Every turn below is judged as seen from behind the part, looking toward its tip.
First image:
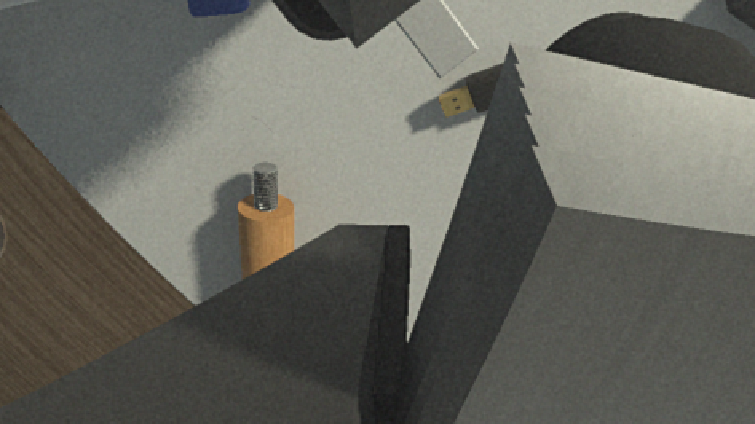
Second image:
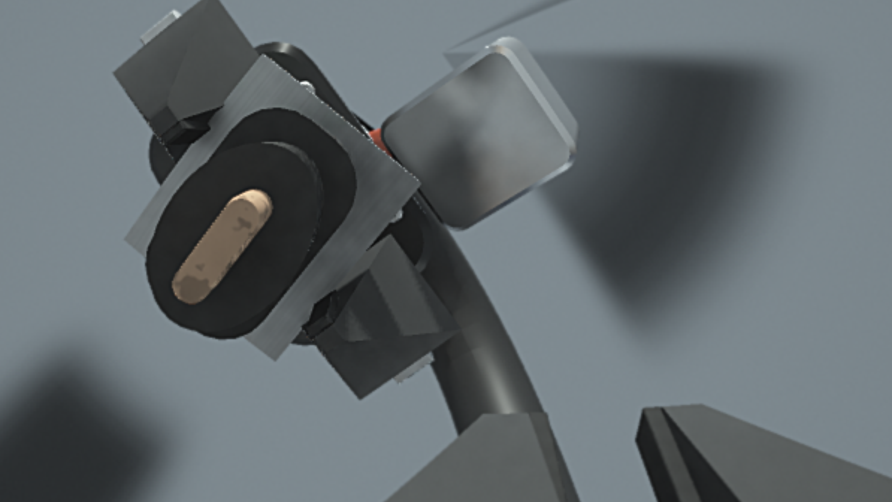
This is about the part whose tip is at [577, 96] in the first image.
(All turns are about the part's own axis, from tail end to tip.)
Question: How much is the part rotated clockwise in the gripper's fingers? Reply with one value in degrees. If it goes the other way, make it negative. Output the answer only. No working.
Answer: 14
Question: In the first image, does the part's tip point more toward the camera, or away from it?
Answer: Away
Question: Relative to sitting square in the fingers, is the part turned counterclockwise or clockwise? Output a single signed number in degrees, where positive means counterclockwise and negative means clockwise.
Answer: -14
